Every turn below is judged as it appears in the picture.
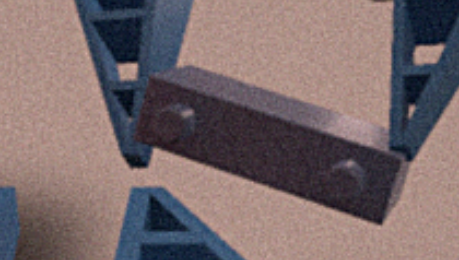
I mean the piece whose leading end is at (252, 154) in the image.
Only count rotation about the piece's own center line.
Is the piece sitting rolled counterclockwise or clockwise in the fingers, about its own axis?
Clockwise

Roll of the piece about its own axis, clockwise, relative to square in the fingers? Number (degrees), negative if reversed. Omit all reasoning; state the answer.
+20
